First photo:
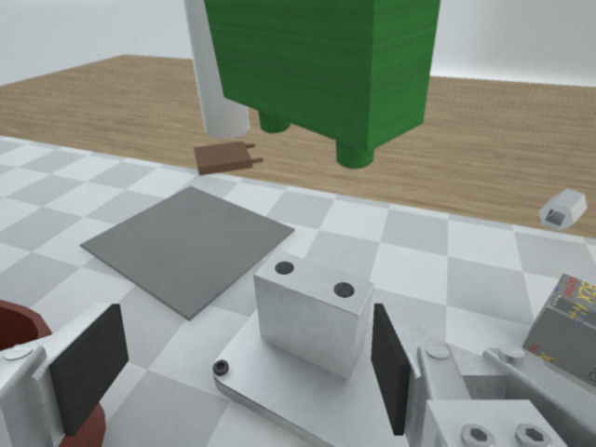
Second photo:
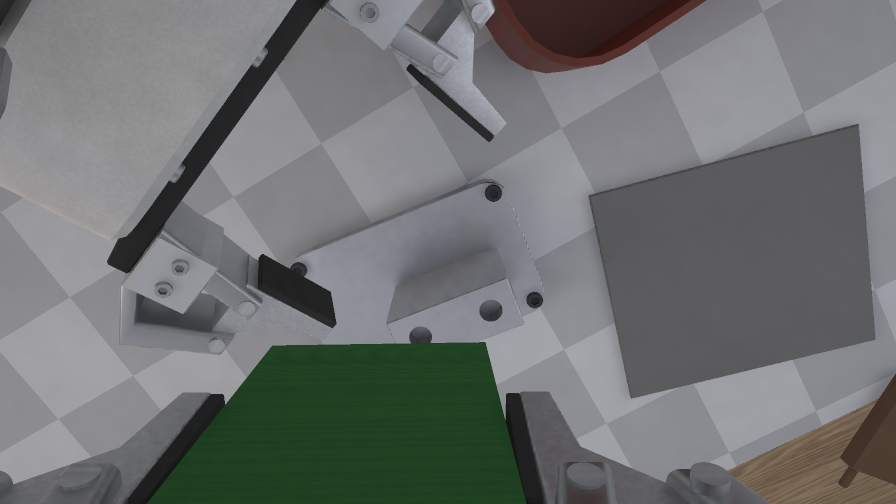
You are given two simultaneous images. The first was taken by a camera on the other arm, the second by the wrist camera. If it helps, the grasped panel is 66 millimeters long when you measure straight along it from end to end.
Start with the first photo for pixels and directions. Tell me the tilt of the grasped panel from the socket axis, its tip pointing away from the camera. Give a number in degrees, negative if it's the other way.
2

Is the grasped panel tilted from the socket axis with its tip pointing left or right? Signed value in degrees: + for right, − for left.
4

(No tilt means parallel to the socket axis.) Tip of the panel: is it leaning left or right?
Right.

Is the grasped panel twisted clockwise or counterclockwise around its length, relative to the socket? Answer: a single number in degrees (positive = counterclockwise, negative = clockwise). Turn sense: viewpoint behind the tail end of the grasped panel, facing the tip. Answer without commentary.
-22

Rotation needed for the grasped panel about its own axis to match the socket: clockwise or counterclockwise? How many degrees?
counterclockwise, 22°

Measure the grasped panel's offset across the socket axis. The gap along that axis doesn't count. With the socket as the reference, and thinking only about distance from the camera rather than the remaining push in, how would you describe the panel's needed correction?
Further from the camera

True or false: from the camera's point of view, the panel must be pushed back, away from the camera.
True

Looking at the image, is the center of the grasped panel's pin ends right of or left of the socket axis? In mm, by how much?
left, 1.3 mm

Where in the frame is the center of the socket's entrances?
(313, 278)

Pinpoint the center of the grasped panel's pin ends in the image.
(311, 143)

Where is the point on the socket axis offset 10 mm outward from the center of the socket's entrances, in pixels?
(313, 259)

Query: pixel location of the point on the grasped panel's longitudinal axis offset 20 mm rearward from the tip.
(305, 47)

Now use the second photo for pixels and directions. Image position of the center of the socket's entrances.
(455, 324)

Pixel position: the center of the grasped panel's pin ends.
(383, 363)

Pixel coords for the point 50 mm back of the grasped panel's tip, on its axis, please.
(354, 489)

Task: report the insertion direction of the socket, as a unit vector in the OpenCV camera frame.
[-0.01, -0.27, 0.96]

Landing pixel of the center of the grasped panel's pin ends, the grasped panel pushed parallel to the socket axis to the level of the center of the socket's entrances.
(404, 275)

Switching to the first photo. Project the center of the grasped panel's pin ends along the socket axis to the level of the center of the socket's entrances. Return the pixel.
(308, 330)

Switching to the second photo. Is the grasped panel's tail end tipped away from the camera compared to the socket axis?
no

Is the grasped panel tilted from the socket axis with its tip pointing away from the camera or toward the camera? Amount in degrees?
away, 4°

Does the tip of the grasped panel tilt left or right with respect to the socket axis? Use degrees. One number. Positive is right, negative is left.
-1

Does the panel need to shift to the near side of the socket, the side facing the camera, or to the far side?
far
